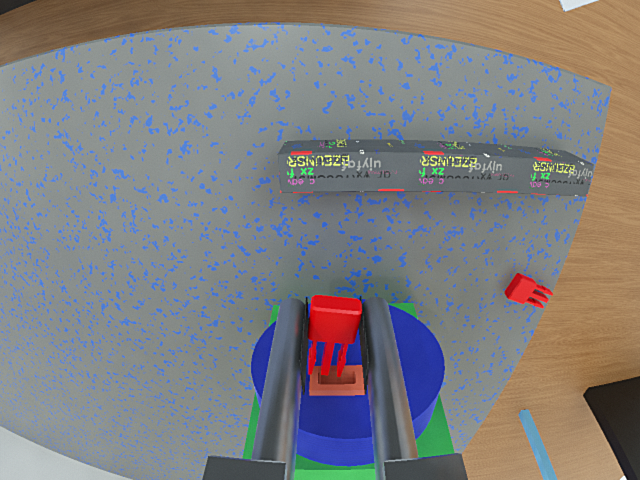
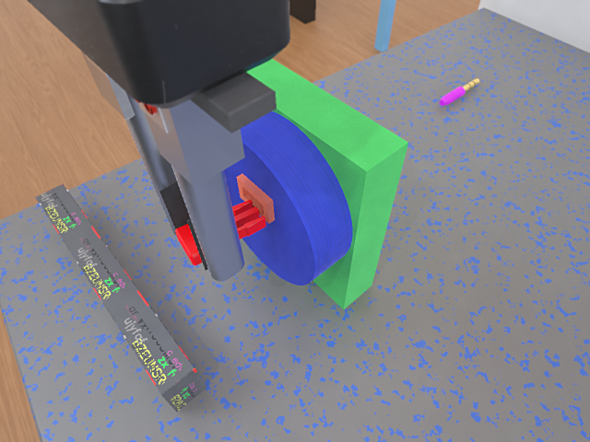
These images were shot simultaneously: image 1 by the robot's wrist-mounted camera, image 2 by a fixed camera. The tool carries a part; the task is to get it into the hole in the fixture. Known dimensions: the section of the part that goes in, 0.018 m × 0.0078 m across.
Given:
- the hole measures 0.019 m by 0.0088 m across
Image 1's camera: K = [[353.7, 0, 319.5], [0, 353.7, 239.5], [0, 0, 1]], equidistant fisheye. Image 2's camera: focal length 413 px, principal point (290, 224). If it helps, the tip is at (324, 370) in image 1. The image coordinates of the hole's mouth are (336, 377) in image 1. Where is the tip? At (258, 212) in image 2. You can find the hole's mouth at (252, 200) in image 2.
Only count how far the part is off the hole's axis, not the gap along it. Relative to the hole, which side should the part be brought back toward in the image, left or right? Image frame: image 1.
Right

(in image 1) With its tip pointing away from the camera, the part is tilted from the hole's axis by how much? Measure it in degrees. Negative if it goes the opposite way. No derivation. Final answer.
1.1

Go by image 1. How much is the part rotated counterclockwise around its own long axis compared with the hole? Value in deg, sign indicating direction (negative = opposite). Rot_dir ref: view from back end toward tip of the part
0.1

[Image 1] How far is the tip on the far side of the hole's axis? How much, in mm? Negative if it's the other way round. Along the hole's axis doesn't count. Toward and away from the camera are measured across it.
4.2

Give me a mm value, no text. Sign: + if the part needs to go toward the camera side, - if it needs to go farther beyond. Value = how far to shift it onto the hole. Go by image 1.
4.2

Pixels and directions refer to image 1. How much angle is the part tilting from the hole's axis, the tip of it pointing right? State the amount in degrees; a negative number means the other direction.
-8.3

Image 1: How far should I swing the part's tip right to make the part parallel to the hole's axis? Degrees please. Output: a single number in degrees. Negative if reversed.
8.3

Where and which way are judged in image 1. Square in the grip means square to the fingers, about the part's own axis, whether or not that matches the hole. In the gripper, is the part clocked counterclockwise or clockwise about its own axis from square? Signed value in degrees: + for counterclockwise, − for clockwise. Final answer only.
-0.1

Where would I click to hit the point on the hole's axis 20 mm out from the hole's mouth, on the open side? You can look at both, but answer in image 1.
(336, 350)

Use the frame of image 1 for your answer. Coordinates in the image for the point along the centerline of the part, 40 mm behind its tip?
(335, 310)

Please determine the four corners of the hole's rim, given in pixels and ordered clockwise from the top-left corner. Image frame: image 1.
(318, 371), (355, 370), (356, 383), (317, 384)

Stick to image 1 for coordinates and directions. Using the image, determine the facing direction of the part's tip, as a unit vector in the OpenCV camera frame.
[-0.11, 0.87, 0.47]

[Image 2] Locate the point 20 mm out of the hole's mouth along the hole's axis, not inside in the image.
(223, 219)

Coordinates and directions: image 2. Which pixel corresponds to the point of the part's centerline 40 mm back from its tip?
(191, 244)

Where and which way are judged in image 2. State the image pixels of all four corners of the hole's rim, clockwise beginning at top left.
(241, 185), (262, 204), (264, 215), (243, 196)

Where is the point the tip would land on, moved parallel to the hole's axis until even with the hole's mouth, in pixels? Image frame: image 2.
(260, 211)

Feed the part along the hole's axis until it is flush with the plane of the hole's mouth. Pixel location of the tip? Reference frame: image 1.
(324, 371)
